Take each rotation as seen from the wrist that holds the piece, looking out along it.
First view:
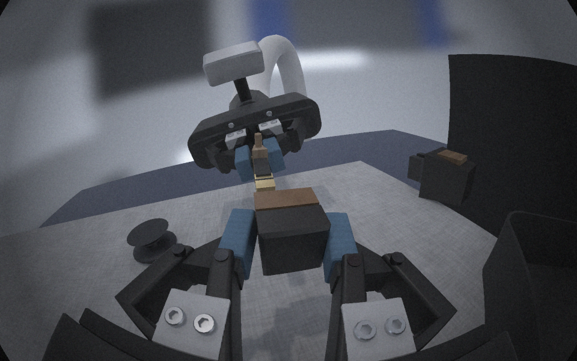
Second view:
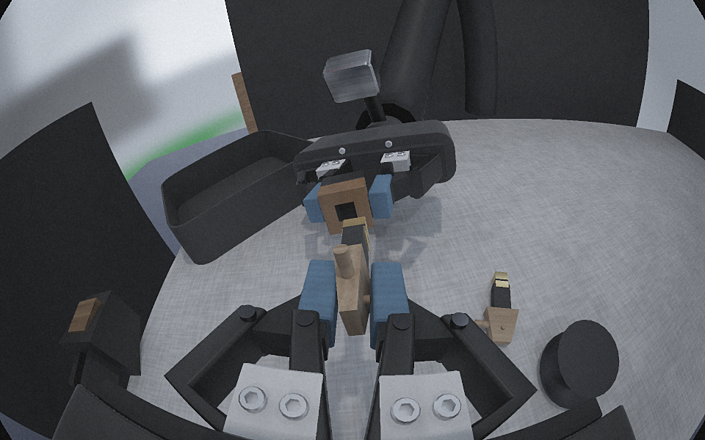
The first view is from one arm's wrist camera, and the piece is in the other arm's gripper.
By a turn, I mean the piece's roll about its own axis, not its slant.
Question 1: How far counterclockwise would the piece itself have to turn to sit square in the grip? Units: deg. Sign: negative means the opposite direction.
-13.1
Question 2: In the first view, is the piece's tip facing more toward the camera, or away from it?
Toward
